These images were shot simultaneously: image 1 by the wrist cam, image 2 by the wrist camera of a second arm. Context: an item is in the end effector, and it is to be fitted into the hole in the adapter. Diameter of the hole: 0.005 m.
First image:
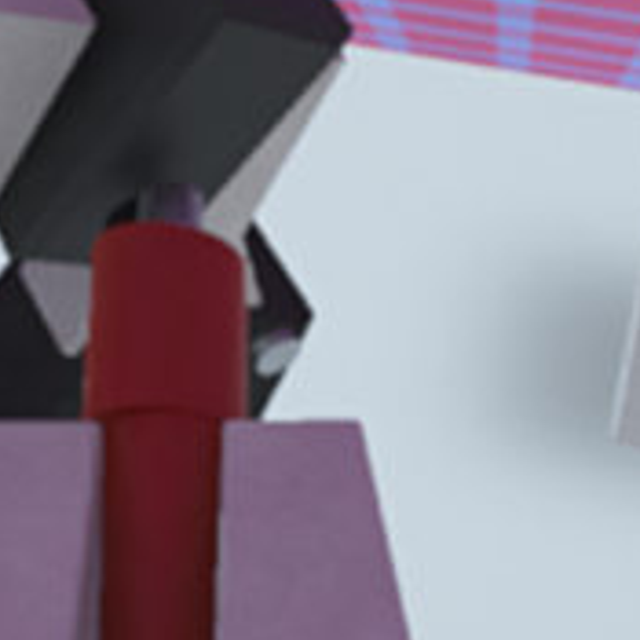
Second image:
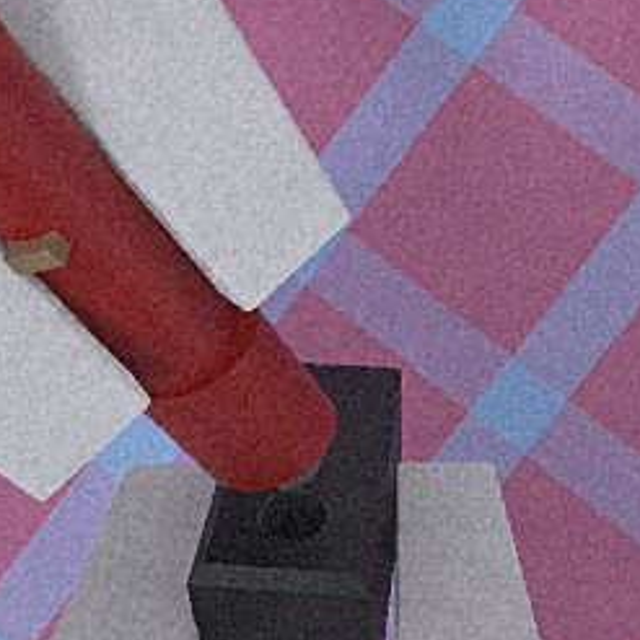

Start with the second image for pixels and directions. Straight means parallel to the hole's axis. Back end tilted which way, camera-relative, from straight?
Toward the camera.
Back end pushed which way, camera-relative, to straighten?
Away from the camera.
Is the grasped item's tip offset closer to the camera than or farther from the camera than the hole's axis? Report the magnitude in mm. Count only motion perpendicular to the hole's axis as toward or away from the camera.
3.7 mm farther
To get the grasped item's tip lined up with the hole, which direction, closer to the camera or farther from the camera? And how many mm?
3.7 mm closer
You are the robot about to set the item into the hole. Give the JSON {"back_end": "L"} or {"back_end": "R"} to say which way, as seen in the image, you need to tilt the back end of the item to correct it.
{"back_end": "R"}
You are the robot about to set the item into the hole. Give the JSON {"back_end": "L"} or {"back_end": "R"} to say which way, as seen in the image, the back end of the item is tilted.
{"back_end": "L"}
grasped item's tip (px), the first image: (171,198)
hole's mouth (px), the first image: (137,218)
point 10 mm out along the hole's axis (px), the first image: (196,329)
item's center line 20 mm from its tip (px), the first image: (164,468)
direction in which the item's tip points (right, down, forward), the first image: [0.00, -0.87, 0.49]
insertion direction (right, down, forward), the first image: [-0.42, -0.77, 0.48]
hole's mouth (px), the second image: (293,514)
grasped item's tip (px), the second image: (294,465)
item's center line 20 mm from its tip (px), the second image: (165,322)
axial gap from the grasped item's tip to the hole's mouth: 1.5 mm
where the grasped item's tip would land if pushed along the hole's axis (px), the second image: (296,478)
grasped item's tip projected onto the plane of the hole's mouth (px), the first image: (162,182)
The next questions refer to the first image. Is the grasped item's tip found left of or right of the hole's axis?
right
